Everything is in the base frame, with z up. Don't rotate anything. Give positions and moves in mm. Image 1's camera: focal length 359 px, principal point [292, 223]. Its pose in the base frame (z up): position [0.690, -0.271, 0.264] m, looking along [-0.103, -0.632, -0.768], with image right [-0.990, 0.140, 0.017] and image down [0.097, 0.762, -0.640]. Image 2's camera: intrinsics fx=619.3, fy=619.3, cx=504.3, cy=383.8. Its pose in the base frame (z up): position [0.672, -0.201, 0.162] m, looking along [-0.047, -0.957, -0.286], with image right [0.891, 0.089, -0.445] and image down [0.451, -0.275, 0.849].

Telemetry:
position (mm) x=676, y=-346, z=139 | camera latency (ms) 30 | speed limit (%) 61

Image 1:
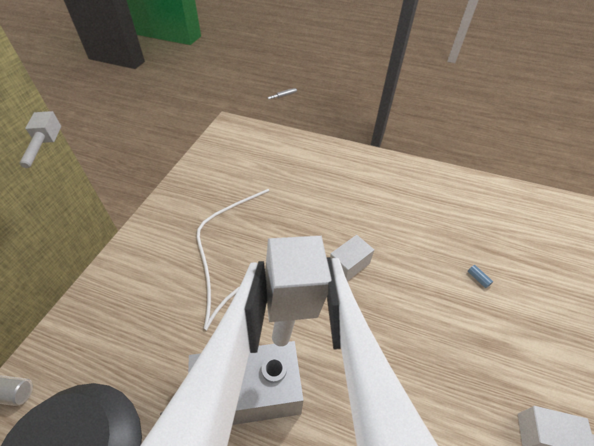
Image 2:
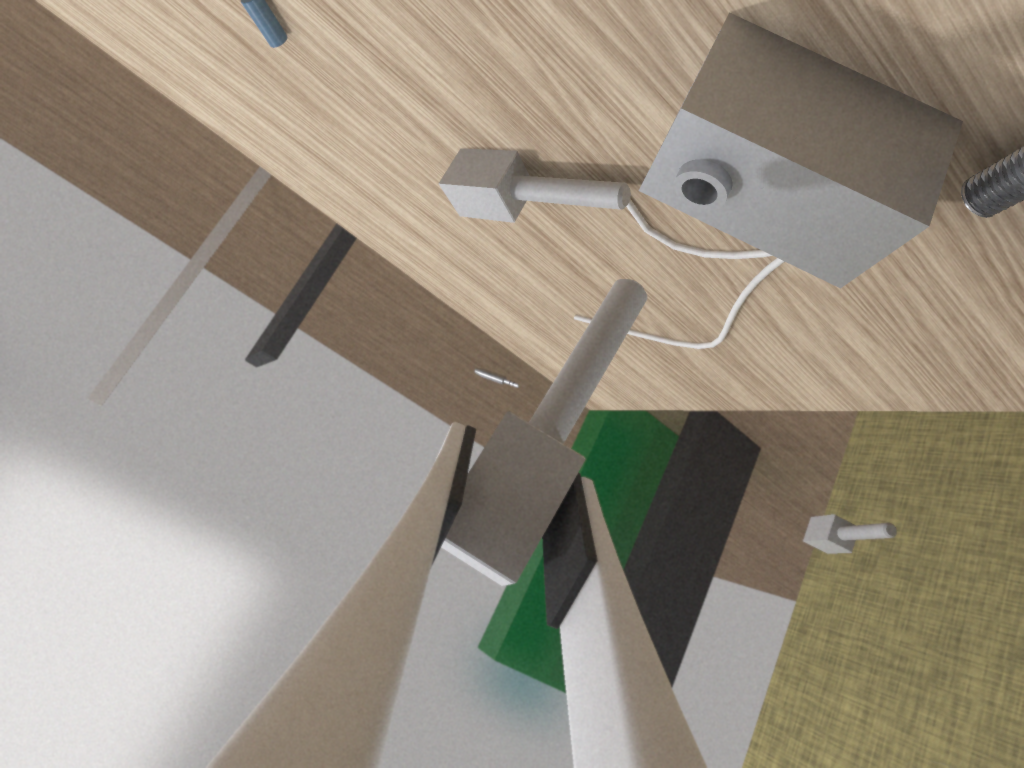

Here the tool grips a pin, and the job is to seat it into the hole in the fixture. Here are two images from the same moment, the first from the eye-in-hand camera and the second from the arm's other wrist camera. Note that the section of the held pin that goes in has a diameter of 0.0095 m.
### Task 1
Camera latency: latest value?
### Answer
30 ms
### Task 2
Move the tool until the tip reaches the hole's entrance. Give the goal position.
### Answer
x=681, y=-342, z=107
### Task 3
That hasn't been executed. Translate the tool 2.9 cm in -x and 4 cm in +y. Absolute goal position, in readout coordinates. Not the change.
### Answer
x=647, y=-306, z=139
